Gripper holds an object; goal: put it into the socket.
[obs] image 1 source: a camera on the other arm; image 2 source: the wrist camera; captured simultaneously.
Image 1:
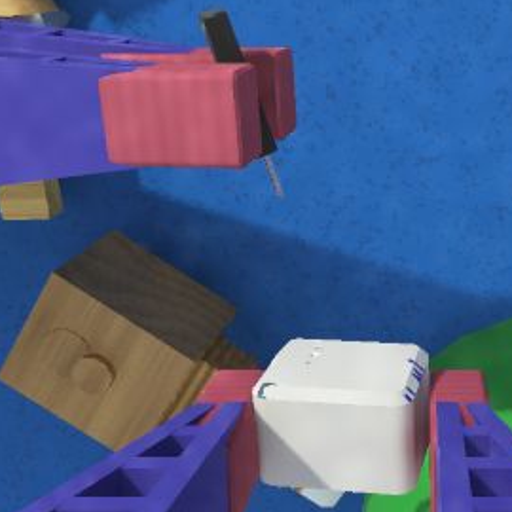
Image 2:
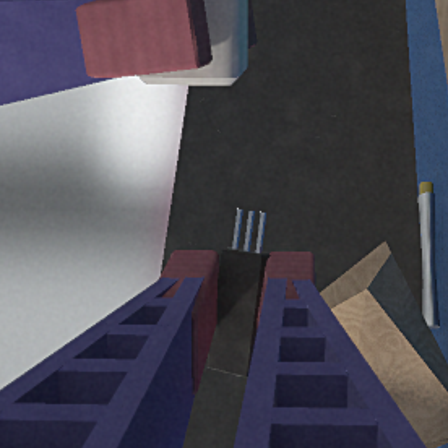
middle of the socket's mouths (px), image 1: [314, 354]
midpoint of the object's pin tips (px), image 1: [279, 193]
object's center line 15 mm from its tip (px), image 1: [245, 103]
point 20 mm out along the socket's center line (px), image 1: [306, 232]
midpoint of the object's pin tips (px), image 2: [251, 210]
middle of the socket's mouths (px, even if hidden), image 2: [205, 81]
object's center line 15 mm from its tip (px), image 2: [241, 292]
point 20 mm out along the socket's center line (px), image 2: [206, 184]
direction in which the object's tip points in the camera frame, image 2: [0.12, -0.99, 0.10]
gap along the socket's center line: 23.2 mm
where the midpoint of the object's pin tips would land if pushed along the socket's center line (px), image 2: [252, 86]
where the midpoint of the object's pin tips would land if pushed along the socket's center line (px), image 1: [289, 327]
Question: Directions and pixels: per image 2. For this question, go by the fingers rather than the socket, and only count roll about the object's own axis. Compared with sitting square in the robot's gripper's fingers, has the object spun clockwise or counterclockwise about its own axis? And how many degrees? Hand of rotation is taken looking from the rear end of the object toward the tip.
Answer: 27 degrees counterclockwise
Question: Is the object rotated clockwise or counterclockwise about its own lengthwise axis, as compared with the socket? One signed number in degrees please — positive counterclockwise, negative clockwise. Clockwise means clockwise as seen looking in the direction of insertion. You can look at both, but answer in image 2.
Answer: 27
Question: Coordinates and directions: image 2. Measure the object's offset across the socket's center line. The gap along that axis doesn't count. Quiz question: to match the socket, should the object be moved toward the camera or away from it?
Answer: Away from it
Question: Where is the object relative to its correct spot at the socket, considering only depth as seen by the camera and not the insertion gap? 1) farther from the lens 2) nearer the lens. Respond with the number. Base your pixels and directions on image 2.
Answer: 2
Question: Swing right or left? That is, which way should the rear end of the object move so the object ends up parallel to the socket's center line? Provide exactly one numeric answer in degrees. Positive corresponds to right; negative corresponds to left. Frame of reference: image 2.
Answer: 8
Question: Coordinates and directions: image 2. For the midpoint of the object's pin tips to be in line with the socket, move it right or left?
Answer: left
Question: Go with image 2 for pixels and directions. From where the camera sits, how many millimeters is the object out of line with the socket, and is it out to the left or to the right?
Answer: 8.6 mm, to the right
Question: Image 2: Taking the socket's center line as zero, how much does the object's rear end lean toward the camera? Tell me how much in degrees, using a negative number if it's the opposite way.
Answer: 14
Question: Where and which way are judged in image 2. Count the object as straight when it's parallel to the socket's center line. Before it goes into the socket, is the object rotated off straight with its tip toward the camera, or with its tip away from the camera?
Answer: It's rotated with its tip away from the camera.
